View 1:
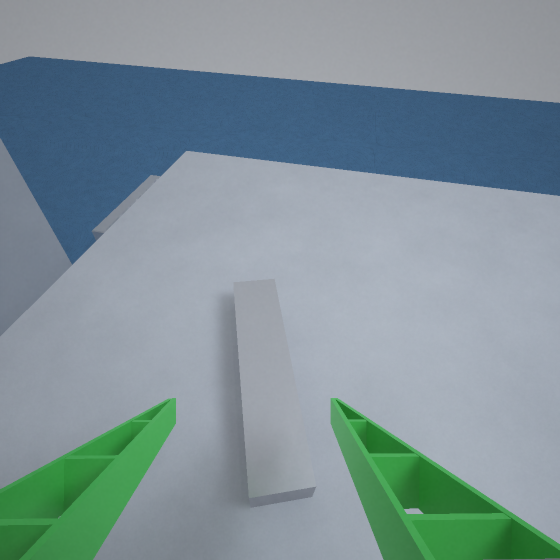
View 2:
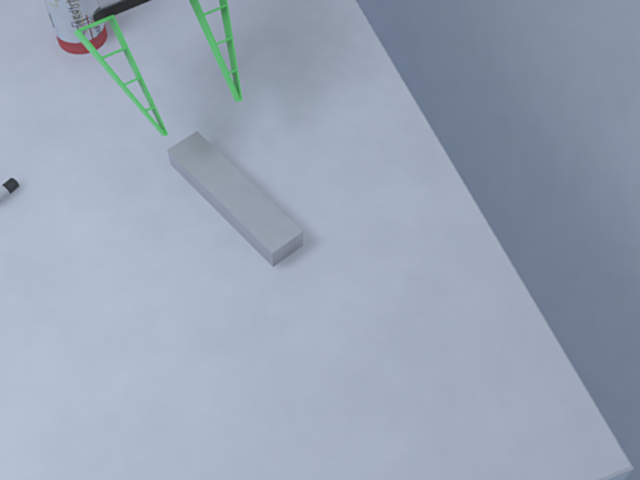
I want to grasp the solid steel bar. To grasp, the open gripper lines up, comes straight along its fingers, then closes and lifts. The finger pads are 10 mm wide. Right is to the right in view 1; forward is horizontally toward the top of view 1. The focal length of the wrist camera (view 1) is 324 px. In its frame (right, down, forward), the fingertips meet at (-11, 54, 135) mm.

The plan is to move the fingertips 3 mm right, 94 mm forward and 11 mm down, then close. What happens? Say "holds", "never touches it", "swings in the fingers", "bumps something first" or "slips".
never touches it

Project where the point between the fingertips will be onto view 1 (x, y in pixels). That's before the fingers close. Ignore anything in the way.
(266, 274)

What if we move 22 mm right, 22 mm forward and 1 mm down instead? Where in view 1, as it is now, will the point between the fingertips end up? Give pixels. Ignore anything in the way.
(304, 365)

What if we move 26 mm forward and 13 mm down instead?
(257, 369)
